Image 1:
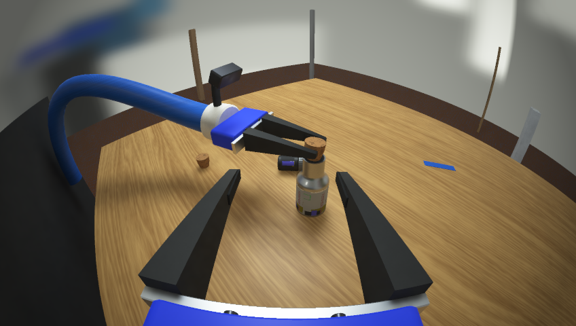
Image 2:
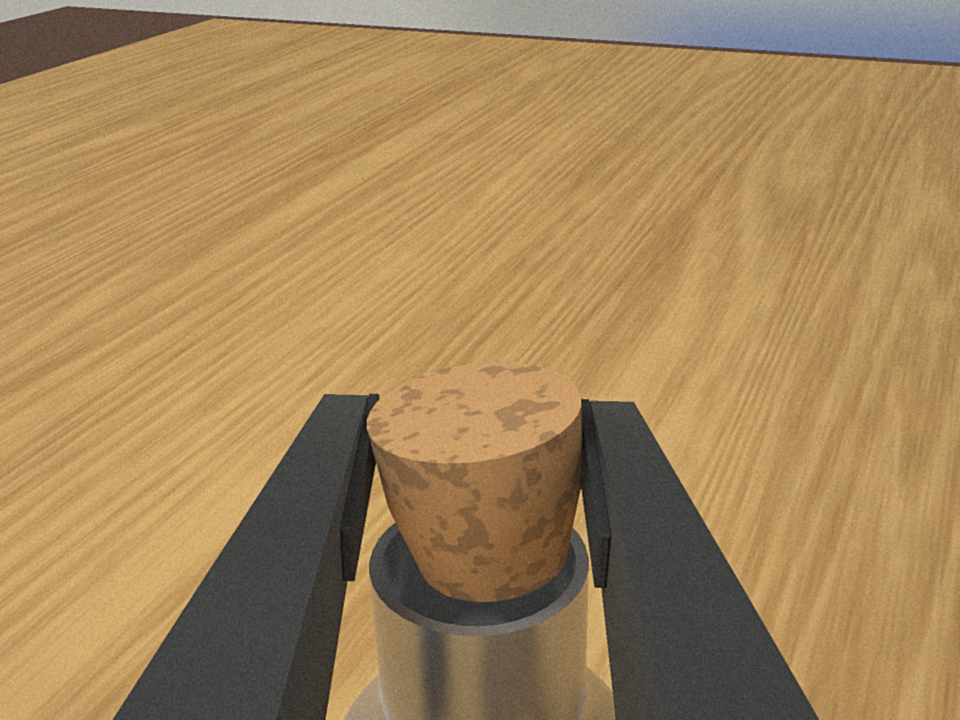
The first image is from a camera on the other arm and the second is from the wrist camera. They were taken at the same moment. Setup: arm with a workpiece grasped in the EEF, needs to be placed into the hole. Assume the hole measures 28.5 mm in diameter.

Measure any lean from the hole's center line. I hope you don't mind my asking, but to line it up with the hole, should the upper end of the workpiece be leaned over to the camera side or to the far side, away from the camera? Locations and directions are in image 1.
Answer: Camera side

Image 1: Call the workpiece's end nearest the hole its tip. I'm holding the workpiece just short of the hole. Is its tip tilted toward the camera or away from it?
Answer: Toward the camera.
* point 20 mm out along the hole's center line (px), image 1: (314,145)
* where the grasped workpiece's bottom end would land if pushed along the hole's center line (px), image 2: (493,563)
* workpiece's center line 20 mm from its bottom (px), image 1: (315,144)
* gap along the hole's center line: 1.3 mm
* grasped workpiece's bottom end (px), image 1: (313,157)

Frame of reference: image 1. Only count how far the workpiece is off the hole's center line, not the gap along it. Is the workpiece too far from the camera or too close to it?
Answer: Too close to the camera, by 1.8 mm.

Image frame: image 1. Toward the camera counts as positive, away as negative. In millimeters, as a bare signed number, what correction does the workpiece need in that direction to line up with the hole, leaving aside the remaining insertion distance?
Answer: -1.8
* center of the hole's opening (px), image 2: (478,559)

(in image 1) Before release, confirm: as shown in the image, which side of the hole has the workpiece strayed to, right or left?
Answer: Left

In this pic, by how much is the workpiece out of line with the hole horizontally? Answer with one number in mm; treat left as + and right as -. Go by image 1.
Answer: +1.6 mm
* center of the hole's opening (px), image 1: (314,157)
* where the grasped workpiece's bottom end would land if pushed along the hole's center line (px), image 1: (313,157)
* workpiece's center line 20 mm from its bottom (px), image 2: (477,435)
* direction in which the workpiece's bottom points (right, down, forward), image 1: [-0.08, 0.84, 0.54]
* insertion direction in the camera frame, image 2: [0.03, 0.88, 0.47]
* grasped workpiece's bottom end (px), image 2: (493,556)
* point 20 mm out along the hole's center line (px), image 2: (474,444)
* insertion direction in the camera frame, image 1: [0.02, 0.81, 0.58]

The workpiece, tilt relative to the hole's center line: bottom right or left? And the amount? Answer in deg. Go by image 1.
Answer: left, 5°

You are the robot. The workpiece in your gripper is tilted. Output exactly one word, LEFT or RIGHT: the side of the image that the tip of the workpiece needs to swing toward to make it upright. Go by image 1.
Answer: RIGHT

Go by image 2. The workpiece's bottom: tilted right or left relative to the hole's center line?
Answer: right

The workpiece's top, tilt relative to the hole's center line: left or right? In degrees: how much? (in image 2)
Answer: left, 5°
